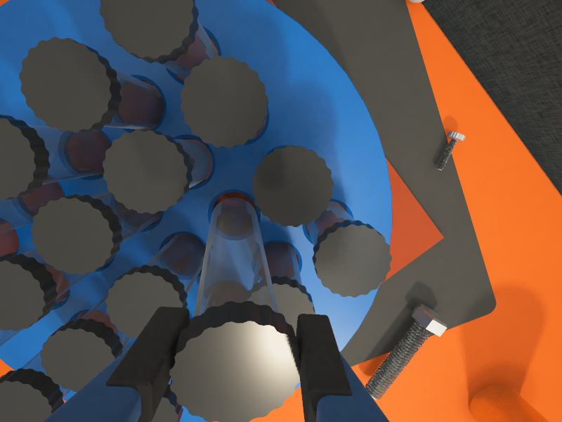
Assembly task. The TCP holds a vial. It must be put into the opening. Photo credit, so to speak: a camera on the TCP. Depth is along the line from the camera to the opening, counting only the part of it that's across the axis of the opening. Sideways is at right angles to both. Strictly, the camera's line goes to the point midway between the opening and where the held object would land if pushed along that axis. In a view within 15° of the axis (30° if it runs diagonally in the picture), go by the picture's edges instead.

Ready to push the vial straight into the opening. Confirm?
Not yet. Swing the vial's back end 9.6 degrees left and 2.5 degrees towards the camera, pivoting on its tip. Shift the vial 1.0 mm left. Then guide it straight in.
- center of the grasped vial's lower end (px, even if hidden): x=234, y=218
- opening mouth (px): x=234, y=215
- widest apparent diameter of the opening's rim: 47 px
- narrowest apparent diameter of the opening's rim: 44 px
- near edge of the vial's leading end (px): x=243, y=201
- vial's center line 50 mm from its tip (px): x=235, y=258
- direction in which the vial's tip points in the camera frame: [-0.15, -0.33, 0.93]
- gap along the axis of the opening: 8.3 mm
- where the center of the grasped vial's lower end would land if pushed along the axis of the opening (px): x=236, y=215
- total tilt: 9.9 degrees
